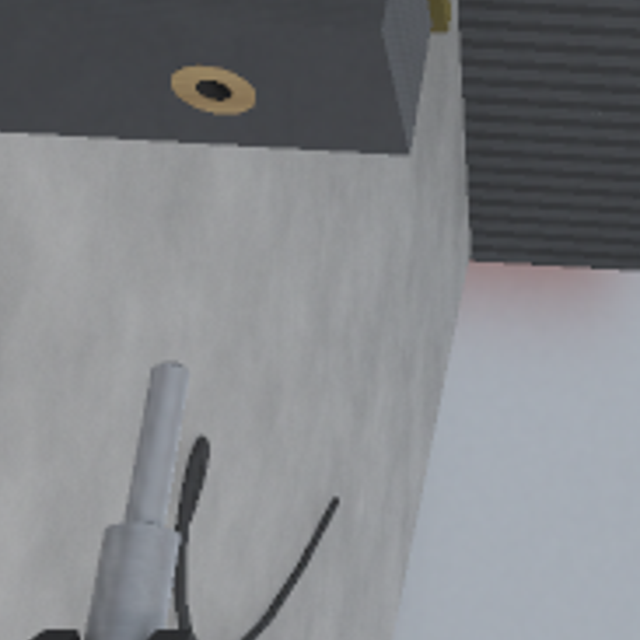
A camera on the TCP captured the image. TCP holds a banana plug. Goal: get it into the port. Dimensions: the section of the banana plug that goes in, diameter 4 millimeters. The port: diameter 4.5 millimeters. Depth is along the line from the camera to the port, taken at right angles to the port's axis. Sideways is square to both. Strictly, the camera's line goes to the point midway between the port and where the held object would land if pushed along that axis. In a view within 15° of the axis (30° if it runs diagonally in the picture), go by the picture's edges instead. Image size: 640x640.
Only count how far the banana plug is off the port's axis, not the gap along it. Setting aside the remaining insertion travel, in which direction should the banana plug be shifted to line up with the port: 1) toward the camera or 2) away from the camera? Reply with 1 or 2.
2
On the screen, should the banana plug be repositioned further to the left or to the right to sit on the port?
It should be repositioned further to the left.
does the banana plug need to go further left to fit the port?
yes
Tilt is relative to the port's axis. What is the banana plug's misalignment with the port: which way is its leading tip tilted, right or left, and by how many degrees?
Left, 3 degrees
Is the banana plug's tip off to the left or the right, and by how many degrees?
The left, 3°
